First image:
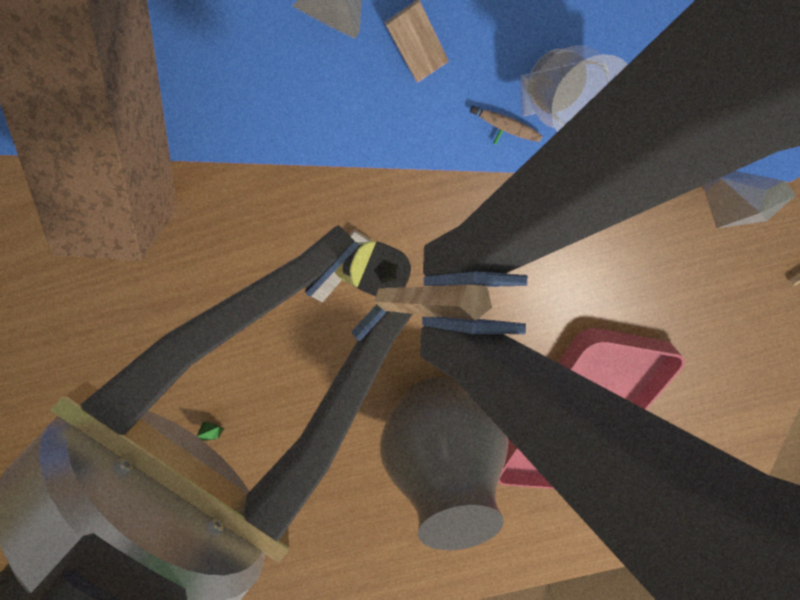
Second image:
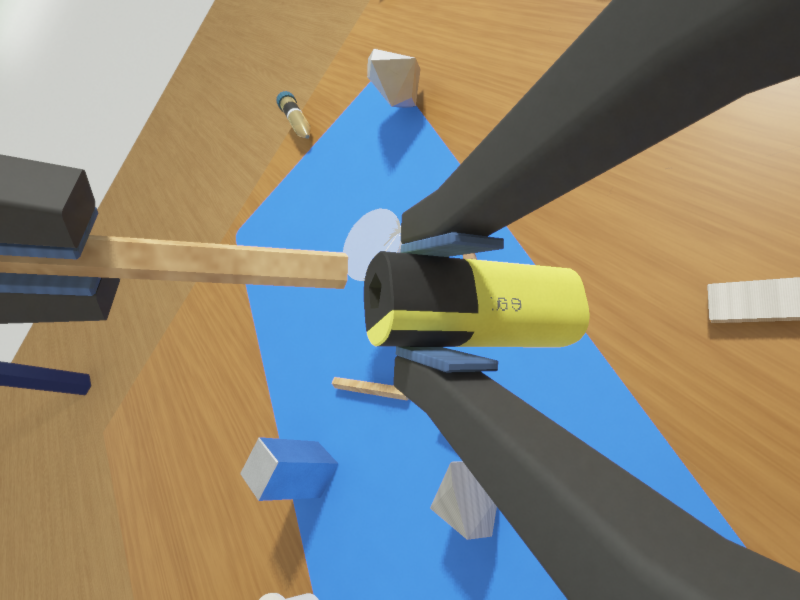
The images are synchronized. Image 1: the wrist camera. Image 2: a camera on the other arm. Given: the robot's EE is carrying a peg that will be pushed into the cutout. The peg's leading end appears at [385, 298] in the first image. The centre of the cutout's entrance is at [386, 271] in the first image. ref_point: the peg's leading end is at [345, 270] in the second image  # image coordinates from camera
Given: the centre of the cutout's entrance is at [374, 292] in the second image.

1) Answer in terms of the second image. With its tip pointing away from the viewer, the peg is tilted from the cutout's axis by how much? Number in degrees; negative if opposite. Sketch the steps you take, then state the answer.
If it were straight, the peg would be seen about 74° from end-on
It's seen about 82° from end-on
Its back end leans 82 - 74 = 8° away from the viewer, so its tip points toward the viewer
Answer: -8

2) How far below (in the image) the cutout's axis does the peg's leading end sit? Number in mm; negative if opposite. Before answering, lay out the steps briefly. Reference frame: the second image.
Tip at [345, 270], cutout at [374, 292]
Gap along the axis ≈ 8.9 mm
Pushed straight in, it lands at [388, 273]
Its miss has a component of 19.4 px toward the top of the picture
Scale that way ≈ 4.76 px/mm
Offset = 19.4 / 4.76 = 4.1 mm
Answer: -4.1

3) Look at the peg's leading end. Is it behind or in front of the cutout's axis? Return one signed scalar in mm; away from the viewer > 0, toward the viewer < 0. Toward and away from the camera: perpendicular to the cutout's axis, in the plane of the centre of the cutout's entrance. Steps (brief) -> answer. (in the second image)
The second image: tip at [345, 270], cutout at [374, 292]
The first image: tip at [385, 298], cutout at [386, 271]
Let g be the gap along the axis, d the offset away from the second image's camera, and s the offset downward in the second image
s ≈ -4.1 mm
In the second image it looks 5.9 mm out along the axis: 0.94 g + 0.33 d + 0.01 s = 5.9
In the first image it looks 8.5 mm across the axis (down is positive): -0.85 d - 0.53 s = 8.5
Solving: g = 8.9 mm, d = -7.4 mm
Answer: -7.4

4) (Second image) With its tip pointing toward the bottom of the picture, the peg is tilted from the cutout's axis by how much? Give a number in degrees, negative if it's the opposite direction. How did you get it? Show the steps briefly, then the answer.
Tip at [345, 270]
30 mm back along its center line: [175, 260]
If it were straight, that would be at [172, 257]
The difference has a component of 1.7 px toward the bottom of the picture
At about 5.81 px/mm, that's 1.7 / 5.81 = 0.3 mm
Its back end leans asin(0.3 / 30) = 1° that way, so its tip points toward the top of the picture
Answer: -1

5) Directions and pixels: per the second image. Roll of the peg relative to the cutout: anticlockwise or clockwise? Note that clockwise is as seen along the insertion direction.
Anticlockwise

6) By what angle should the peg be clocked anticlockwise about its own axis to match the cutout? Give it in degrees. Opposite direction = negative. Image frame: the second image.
-18
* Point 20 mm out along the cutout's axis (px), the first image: [401, 274]
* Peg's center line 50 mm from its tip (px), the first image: [456, 300]
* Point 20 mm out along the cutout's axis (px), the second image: [280, 286]
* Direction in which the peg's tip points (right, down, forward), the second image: [0.96, 0.04, 0.28]
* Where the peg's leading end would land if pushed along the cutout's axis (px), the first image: [379, 295]

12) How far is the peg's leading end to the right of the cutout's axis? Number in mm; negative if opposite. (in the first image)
-2.6

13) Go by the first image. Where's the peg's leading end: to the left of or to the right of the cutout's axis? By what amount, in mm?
Left, 2.6 mm
